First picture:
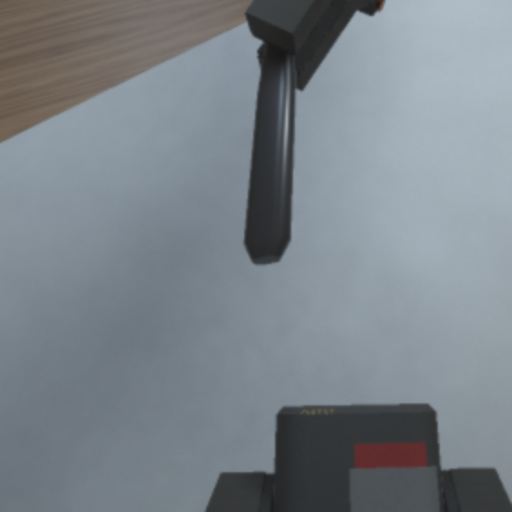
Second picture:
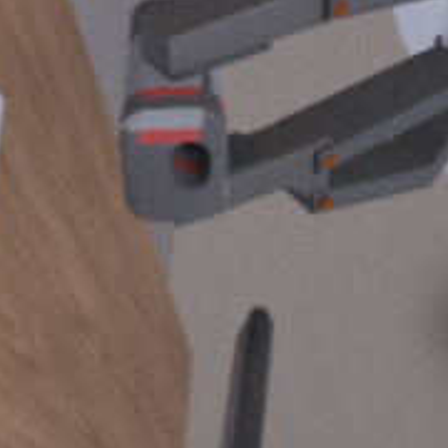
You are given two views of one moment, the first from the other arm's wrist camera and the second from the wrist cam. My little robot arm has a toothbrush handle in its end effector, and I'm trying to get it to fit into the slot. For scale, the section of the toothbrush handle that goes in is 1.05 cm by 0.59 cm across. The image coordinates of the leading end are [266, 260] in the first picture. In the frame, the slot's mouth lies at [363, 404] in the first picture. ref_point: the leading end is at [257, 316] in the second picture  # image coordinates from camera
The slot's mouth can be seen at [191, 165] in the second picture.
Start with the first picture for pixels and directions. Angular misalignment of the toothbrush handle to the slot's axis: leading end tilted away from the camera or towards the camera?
Towards

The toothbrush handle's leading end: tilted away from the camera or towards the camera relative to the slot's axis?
Towards

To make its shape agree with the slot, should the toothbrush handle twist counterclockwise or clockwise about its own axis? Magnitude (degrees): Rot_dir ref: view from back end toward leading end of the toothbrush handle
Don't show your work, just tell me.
22° counterclockwise

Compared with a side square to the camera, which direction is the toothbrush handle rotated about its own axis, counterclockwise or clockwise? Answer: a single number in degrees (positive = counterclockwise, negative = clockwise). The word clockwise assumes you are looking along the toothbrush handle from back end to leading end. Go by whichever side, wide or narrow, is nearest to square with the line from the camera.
-30

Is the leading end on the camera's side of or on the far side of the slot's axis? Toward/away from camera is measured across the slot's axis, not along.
Camera's side

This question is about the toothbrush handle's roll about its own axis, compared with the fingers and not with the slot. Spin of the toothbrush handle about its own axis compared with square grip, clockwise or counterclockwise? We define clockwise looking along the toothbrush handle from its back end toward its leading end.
Clockwise
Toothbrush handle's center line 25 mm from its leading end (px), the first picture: [272, 156]
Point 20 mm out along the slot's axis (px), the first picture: [360, 299]
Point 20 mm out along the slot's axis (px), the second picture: [192, 227]
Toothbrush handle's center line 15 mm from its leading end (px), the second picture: [249, 378]
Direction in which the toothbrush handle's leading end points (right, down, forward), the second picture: [0.19, -0.53, 0.83]
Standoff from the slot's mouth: 26 mm
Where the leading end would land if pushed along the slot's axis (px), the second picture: [247, 229]
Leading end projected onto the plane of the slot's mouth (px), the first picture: [259, 406]
